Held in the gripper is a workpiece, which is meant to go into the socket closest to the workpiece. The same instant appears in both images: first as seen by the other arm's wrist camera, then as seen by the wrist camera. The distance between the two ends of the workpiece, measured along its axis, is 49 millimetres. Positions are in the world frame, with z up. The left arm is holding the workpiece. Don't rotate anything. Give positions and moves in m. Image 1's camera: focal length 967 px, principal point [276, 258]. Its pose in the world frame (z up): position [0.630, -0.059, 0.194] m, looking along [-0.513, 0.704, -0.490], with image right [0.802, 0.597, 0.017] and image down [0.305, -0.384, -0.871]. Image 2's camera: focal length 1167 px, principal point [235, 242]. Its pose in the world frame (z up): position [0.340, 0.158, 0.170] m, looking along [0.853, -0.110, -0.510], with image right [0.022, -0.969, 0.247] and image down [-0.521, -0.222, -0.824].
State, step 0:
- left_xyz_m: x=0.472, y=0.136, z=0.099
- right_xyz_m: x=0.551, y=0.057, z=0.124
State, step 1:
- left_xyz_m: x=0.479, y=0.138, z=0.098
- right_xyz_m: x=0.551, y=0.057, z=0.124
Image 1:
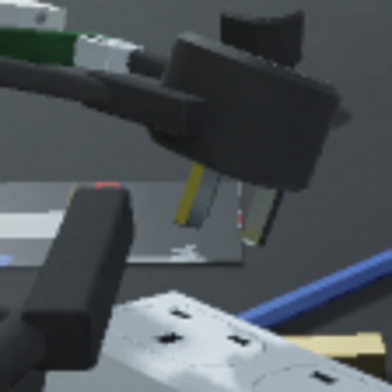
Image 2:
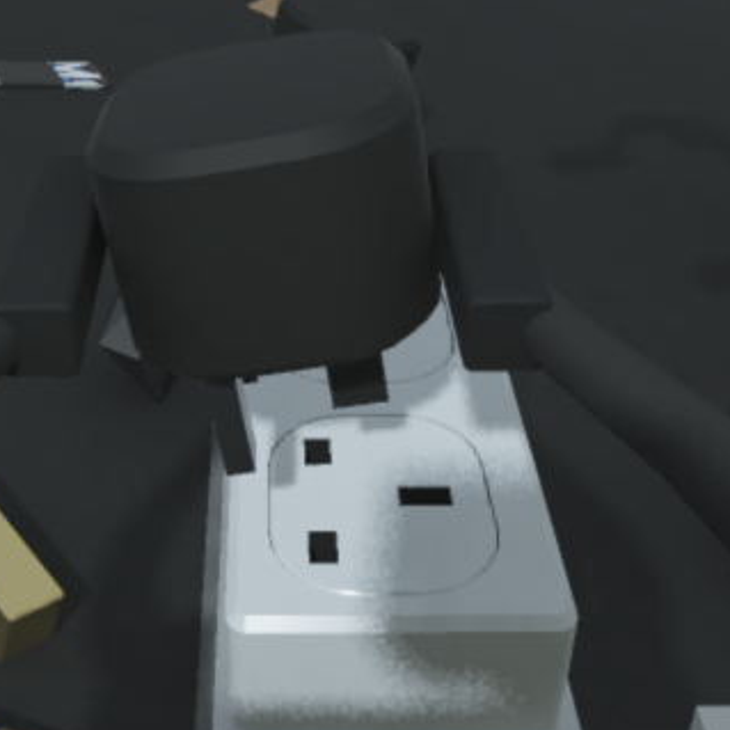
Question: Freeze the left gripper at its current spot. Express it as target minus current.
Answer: x=0.000, y=0.000, z=0.000
